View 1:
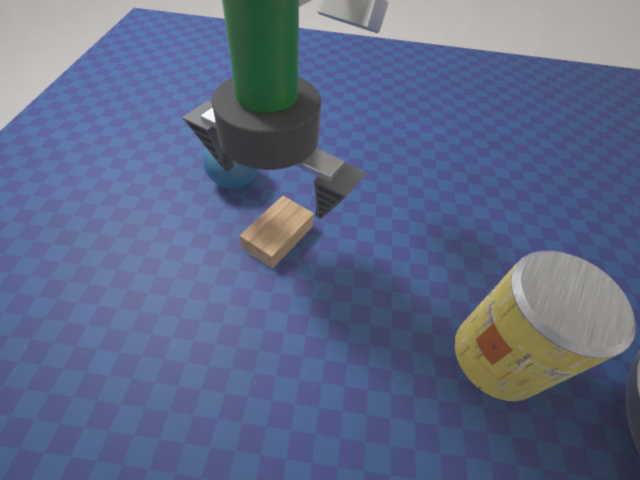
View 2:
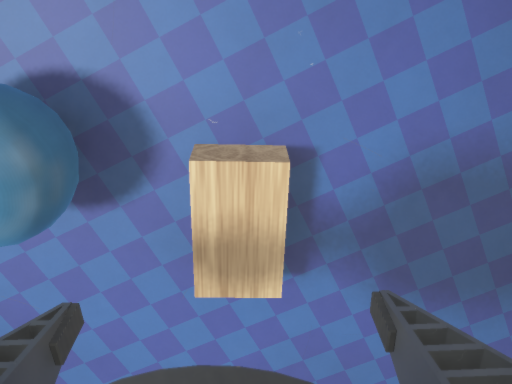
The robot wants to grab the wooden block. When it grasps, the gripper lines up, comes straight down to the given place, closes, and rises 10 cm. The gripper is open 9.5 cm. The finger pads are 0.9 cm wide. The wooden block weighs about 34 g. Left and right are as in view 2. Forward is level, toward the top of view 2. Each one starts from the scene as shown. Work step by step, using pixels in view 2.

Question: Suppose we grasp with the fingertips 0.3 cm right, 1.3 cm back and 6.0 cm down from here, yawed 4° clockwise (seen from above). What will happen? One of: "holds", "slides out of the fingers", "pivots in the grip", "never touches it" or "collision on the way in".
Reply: Open fingertips: (137, 241) and (338, 244)
Their height above the table: 0.6 cm
Way in: clear.
The fingers overlap it by 1.5 cm from their tips.
Width at the pads: 3.9 cm
Once gripped, the pads press on it head-on.
Weight: about 34 g
Center of mass: (239, 223), 1.3 cm horizontally from the middle of where it's gripped
The pads can hold that.
Answer: holds

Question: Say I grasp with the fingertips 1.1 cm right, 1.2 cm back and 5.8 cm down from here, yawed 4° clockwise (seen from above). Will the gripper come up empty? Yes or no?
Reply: Open fingertips: (153, 241) and (356, 245)
Their height above the table: 0.8 cm
Way in: clear.
The fingers overlap it by 1.2 cm from their tips.
Width at the pads: 4.0 cm
Once gripped, the pads press on it head-on.
Weight: about 34 g
Center of mass: (239, 223), 1.2 cm horizontally from the middle of where it's gripped
The pads can hold that.
Answer: No

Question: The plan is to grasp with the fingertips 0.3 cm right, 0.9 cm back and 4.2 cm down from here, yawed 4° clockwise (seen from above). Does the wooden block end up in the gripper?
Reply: Open fingertips: (127, 255) and (347, 258)
Their height above the table: 2.4 cm
Way in: clear.
Between the pads: nothing. They close 0.3 cm short of it.
Answer: No.

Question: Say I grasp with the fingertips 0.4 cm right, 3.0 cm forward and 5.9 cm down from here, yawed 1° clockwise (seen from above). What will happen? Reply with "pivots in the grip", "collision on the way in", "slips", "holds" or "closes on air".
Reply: Open fingertips: (126, 160) and (349, 156)
Their height above the table: 0.7 cm
Way in: a finger hits the ball at (57, 175).
Answer: collision on the way in

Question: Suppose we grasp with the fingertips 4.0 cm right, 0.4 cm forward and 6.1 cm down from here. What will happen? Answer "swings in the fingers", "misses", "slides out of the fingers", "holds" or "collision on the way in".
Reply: Open fingertips: (215, 213) and (421, 206)
Their height above the table: 0.5 cm
Way in: a finger hits the wooden block at (209, 239).
Answer: collision on the way in

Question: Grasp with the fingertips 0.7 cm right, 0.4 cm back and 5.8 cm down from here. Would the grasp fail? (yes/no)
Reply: Open fingertips: (143, 230) and (349, 224)
Their height above the table: 0.8 cm
Way in: clear.
The fingers overlap it by 1.3 cm from their tips.
Width at the pads: 3.9 cm
Once gripped, the pads press on it head-on.
Weight: about 34 g
Center of mass: (239, 223), 0.4 cm horizontally from the middle of where it's gripped
The pads can hold that.
Answer: no

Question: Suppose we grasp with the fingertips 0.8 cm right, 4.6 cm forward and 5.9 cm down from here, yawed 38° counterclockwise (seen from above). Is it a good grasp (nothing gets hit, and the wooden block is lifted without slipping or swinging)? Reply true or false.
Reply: Open fingertips: (166, 188) and (345, 43)
Their height above the table: 0.7 cm
Way in: clear.
The fingers overlap it by 1.4 cm from their tips.
They only catch its edge, so the first finger pushes it aside.
Answer: false

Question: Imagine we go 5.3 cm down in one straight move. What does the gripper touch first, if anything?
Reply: Path of the gripper's tip: (226, 306) to (231, 226)
Height above the table: 6.6 cm to 1.3 cm
Nothing is in the way.
Answer: Nothing
